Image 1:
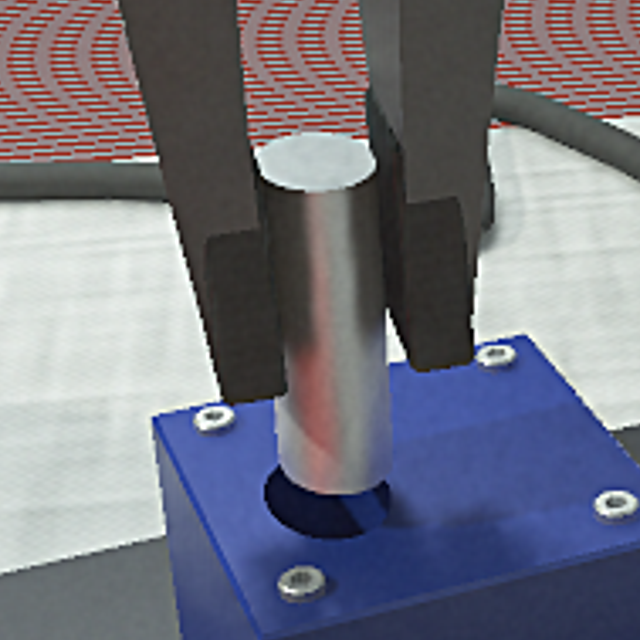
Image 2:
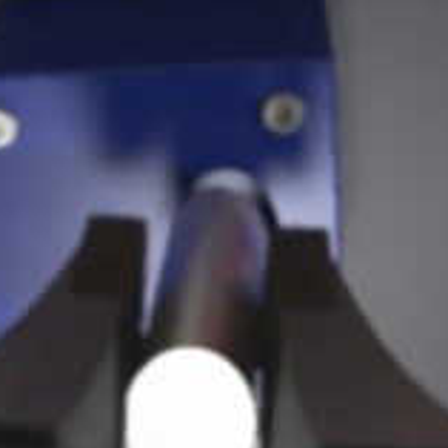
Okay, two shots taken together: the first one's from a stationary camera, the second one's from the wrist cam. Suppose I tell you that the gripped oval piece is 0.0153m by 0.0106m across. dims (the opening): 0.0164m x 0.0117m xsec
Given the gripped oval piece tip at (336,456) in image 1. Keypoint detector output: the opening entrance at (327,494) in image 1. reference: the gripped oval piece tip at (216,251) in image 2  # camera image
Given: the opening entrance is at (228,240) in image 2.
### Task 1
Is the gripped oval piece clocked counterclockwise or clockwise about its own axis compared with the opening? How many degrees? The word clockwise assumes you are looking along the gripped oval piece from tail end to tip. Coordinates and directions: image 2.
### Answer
clockwise, 7°

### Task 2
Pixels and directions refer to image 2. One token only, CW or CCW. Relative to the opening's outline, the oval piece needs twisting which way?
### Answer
CCW

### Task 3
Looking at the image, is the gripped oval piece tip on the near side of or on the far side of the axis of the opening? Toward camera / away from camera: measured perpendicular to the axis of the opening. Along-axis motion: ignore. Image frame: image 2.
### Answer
near side

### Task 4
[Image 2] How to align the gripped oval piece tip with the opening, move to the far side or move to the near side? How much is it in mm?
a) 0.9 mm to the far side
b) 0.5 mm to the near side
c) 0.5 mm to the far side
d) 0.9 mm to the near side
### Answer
a

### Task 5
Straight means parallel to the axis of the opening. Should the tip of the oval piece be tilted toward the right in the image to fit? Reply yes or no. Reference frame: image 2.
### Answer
no

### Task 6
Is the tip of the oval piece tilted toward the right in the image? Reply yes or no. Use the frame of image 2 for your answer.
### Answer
yes

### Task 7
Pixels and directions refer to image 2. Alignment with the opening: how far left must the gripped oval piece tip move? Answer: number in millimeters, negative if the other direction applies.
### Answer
-1.1

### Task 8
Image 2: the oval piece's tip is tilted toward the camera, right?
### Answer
yes

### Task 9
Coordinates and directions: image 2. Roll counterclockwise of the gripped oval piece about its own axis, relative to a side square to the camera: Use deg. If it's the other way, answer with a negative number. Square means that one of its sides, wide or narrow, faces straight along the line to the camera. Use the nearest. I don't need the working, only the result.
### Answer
+4
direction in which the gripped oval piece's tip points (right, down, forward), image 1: [0.04, 0.91, 0.40]
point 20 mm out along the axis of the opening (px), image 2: (220,337)
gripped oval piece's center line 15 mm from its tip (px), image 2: (204,331)
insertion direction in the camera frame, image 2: [0.11, -0.25, 0.96]
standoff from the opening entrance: 4.5 mm
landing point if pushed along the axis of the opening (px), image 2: (218,232)
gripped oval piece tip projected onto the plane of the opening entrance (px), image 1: (340,497)
